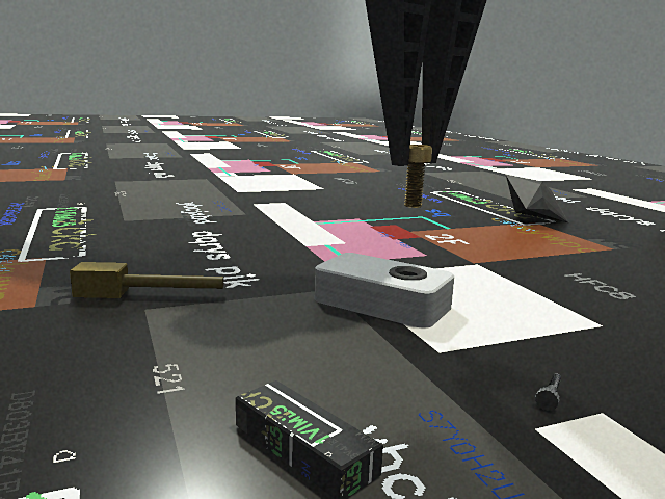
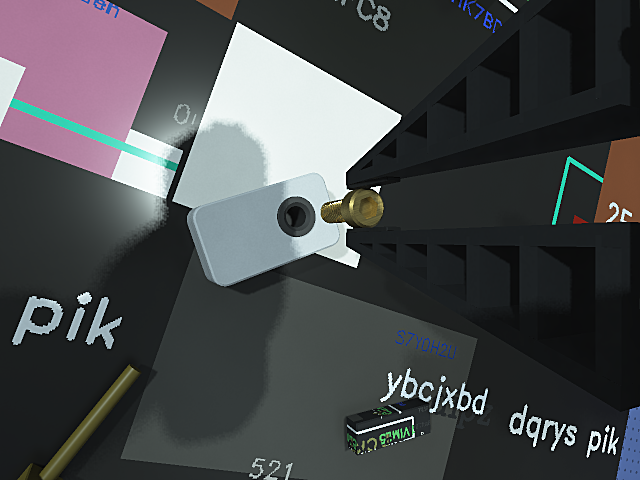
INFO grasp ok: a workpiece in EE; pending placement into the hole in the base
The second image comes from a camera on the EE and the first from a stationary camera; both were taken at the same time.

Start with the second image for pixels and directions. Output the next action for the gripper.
It's lined up and straight, so slide it straight in.
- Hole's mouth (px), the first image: (408, 271)
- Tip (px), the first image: (413, 206)
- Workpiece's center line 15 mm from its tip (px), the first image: (415, 171)
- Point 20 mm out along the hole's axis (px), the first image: (411, 228)
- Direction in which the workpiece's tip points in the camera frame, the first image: [-0.04, 0.96, 0.29]
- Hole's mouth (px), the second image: (297, 216)
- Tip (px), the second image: (329, 212)
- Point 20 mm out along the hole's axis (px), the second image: (317, 214)
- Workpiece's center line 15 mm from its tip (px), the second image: (350, 210)
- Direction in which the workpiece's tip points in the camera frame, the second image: [-0.43, 0.00, 0.90]
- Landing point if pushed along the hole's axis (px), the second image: (297, 216)
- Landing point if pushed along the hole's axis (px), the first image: (408, 271)

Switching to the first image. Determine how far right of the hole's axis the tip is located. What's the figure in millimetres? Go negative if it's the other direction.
0
